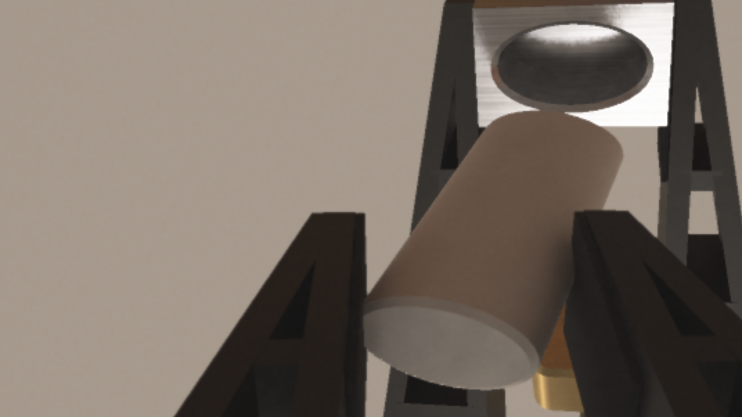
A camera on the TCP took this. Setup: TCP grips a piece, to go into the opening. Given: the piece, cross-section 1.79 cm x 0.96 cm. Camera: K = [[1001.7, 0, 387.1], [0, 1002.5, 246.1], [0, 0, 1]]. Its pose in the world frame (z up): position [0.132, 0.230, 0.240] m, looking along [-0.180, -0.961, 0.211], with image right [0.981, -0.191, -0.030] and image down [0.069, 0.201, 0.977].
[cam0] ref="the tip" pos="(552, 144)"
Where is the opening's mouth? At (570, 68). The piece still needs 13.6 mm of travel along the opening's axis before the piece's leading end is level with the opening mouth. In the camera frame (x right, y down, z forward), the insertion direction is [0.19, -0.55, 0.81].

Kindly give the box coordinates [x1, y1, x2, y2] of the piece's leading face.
[490, 113, 618, 175]
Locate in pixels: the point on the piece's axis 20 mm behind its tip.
(511, 218)
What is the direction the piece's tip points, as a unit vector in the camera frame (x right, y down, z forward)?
[0.36, -0.49, 0.80]
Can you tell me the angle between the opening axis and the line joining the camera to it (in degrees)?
23.5 deg
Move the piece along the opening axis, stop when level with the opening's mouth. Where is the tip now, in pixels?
(558, 98)
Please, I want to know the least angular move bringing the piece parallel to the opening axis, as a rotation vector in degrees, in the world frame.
[3, 4, -9]
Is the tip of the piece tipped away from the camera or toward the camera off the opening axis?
away
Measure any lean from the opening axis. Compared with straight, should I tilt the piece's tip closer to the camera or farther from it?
Closer to the camera.
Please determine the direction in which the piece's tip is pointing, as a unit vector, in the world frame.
[0.17, -0.93, -0.32]
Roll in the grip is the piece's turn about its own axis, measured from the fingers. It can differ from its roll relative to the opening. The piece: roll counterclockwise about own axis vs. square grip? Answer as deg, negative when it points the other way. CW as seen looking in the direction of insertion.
0.4
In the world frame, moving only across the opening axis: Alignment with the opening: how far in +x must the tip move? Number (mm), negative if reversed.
1.5
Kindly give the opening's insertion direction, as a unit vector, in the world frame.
[0.00, -0.93, -0.37]
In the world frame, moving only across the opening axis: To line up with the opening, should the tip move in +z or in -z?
-z
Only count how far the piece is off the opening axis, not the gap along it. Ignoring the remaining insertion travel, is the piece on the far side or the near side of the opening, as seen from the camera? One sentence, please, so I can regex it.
It is on the far side.
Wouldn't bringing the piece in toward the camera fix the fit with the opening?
Yes
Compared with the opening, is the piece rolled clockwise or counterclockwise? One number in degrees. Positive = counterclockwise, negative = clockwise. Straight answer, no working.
-3.9
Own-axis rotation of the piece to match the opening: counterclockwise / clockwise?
counterclockwise
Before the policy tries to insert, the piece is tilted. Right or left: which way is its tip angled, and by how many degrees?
Right, 10.0 degrees
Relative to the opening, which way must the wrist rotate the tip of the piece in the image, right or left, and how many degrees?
Left, 10.0 degrees
